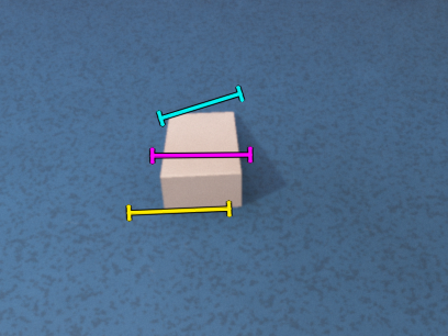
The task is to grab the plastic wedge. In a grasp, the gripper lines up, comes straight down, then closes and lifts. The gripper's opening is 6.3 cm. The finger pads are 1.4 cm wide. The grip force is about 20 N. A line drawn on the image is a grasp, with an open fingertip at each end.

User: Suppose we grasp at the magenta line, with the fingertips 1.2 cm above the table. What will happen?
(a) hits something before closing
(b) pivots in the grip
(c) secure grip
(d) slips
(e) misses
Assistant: c
